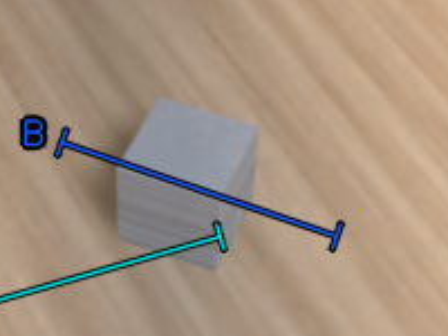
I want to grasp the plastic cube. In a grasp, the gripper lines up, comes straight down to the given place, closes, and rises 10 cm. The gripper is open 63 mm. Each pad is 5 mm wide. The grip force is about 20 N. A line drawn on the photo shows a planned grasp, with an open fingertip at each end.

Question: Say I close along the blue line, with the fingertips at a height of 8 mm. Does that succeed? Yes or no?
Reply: Yes
